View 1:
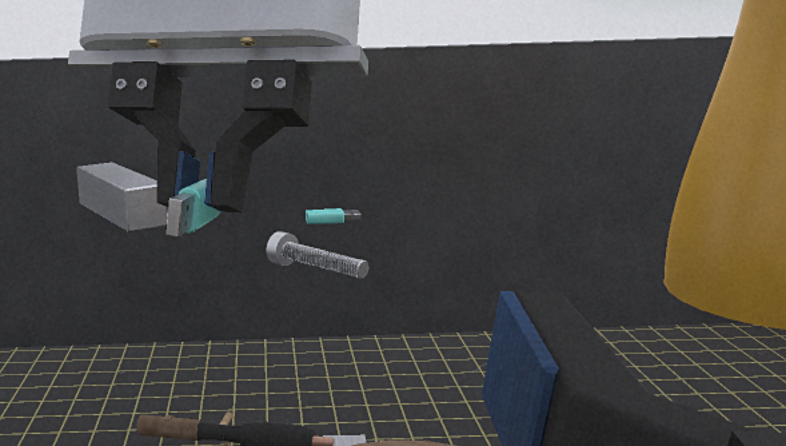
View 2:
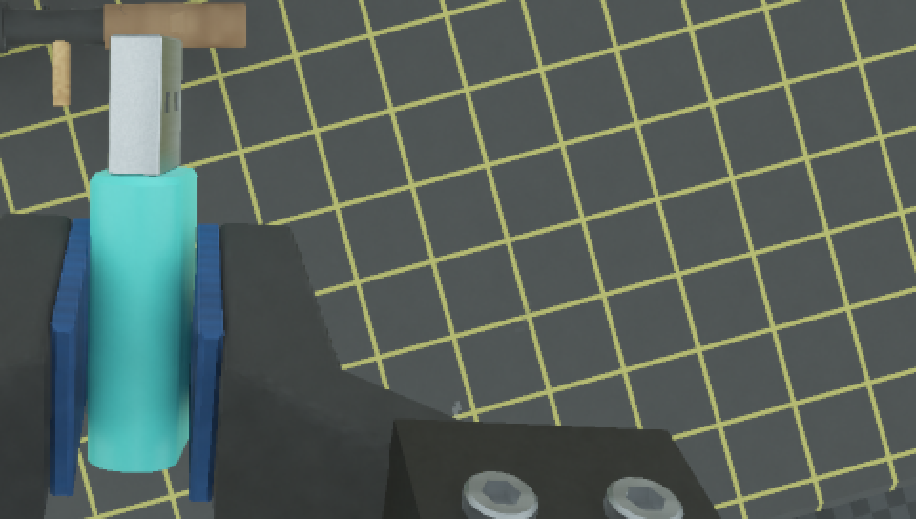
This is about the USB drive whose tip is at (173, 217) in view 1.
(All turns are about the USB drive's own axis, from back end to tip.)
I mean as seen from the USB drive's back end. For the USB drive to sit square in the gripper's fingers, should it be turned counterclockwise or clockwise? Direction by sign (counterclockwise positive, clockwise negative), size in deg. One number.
-9
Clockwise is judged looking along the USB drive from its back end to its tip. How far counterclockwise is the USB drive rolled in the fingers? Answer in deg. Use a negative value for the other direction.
9
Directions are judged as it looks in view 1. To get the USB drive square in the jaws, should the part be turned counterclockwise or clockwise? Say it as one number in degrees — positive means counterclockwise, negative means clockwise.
9
